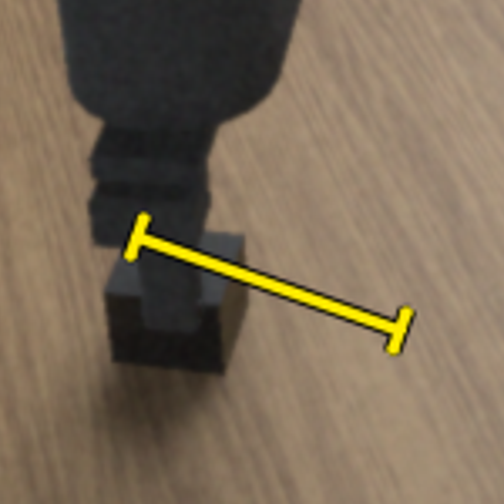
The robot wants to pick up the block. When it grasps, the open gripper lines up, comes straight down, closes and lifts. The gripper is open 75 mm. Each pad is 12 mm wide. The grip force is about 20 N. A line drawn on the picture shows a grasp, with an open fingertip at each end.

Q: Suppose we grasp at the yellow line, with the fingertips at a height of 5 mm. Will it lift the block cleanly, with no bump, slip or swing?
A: No
